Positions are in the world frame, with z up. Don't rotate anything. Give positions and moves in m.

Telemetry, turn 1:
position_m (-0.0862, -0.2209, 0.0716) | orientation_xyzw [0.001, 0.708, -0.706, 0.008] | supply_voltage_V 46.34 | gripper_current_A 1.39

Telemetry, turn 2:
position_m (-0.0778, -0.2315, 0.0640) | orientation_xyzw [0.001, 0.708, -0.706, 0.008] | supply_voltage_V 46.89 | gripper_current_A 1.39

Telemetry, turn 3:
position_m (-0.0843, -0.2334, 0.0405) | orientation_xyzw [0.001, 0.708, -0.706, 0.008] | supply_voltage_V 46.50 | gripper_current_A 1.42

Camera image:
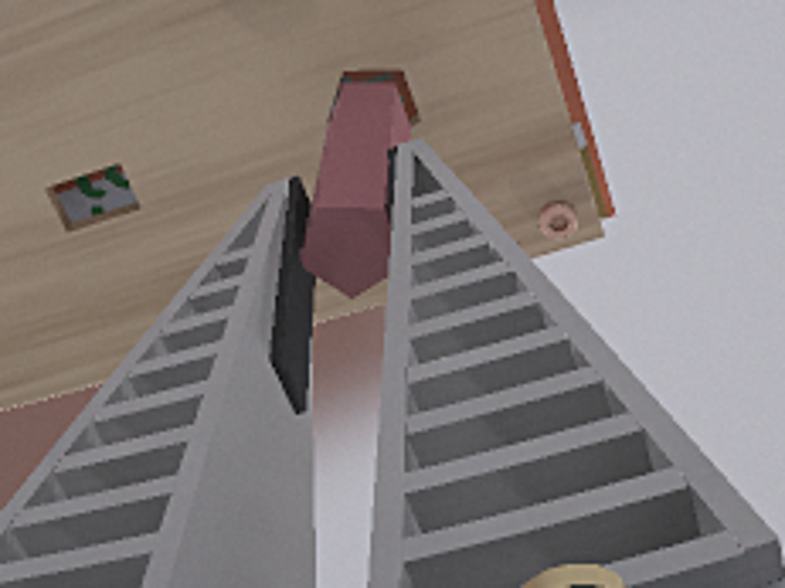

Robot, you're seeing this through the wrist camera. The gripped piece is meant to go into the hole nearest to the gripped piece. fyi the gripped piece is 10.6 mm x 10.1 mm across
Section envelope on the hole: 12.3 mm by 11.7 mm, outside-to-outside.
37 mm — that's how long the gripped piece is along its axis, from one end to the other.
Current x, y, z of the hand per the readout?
(-0.0843, -0.2334, 0.0405)
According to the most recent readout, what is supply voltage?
46.50 V
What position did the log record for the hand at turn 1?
(-0.0862, -0.2209, 0.0716)
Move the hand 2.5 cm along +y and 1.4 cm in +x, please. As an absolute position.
(-0.0703, -0.2084, 0.0405)
